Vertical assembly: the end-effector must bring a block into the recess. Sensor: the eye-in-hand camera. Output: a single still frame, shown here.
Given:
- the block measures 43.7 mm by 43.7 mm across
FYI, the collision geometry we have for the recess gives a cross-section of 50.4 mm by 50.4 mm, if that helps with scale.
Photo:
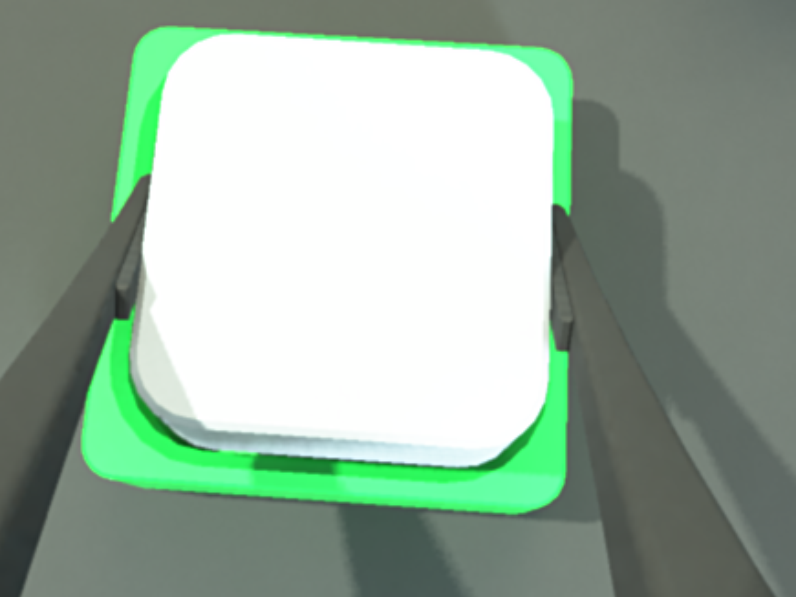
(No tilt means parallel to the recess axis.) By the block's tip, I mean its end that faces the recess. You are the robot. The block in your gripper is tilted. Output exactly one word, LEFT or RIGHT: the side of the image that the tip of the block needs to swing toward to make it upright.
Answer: RIGHT
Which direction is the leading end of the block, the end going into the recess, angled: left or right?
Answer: left
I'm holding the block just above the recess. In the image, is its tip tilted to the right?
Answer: No
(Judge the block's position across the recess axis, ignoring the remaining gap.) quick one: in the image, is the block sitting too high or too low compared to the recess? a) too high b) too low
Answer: b
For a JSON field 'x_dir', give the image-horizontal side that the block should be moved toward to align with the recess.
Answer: left
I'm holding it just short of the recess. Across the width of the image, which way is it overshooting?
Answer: To the right.
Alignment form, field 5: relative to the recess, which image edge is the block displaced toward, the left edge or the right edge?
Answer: Right edge
